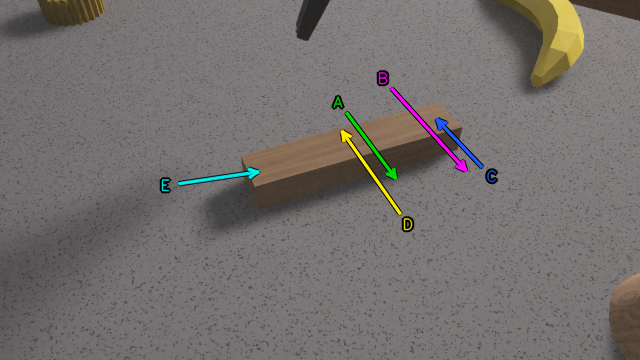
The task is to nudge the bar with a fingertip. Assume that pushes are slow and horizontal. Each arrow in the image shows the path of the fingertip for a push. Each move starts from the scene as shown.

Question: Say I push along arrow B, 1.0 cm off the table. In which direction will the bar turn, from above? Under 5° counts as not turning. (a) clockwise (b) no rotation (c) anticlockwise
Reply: a

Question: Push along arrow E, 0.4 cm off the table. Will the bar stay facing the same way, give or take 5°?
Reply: Yes

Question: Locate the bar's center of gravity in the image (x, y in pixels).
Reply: (353, 152)
